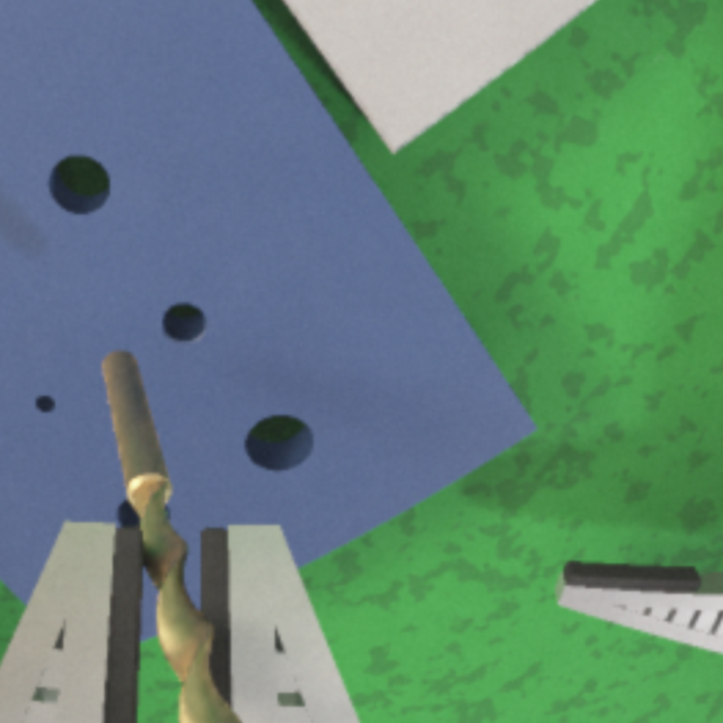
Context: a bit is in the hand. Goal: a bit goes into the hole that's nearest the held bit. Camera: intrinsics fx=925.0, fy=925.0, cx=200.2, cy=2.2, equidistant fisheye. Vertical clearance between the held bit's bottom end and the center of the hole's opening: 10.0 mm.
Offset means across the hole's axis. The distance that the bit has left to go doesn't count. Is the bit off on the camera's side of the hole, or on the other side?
the other side
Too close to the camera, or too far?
Too far.
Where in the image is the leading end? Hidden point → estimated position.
[119, 363]
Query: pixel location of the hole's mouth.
[184, 323]
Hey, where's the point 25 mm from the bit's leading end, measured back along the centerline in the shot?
[148, 487]
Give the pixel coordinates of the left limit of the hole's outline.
[162, 321]
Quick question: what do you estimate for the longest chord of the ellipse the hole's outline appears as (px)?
43
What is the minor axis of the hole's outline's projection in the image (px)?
38
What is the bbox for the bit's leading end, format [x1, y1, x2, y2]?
[105, 351, 133, 376]
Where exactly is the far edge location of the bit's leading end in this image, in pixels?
[118, 376]
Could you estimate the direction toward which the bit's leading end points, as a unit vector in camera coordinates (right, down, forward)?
[-0.18, -0.10, 0.98]
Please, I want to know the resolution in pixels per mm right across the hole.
8.0
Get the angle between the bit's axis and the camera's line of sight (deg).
29
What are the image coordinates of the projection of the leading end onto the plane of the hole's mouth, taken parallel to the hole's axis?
[126, 327]
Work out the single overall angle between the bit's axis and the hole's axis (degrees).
11
